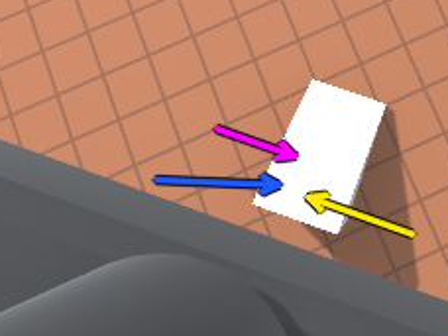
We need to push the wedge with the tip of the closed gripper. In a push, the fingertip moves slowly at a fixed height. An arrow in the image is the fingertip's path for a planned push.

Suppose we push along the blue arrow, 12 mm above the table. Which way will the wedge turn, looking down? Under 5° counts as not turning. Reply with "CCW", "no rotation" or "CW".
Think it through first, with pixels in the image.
The push goes from (156, 180) to (278, 185).
In the image, it goes mostly right.
The center of mass is at (320, 165).
The push's line passes below the center of mass.
Pushing right, below the center of mass, turns it counterclockwise.
Answer: CCW
